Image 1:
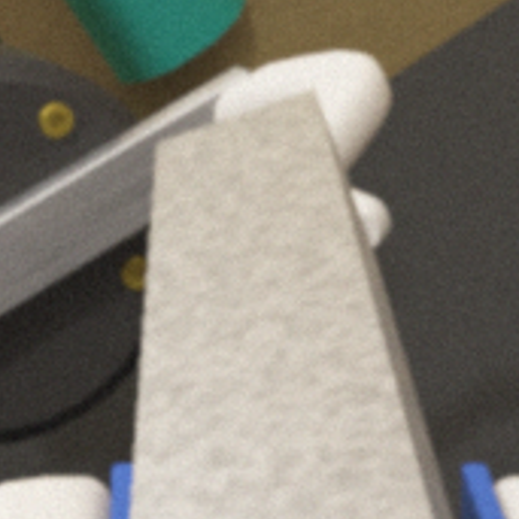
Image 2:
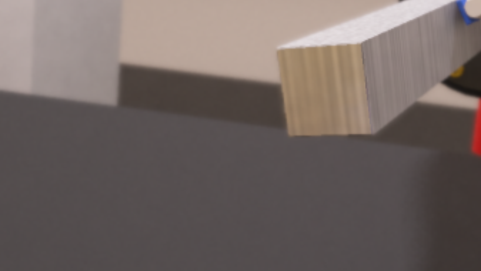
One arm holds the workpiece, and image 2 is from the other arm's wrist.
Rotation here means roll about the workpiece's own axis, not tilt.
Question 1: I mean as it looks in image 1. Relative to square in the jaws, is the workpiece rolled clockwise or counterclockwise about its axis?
counterclockwise
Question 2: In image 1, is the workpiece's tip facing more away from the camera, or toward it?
away
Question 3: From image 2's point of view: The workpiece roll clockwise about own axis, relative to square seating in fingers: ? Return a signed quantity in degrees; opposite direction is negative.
20
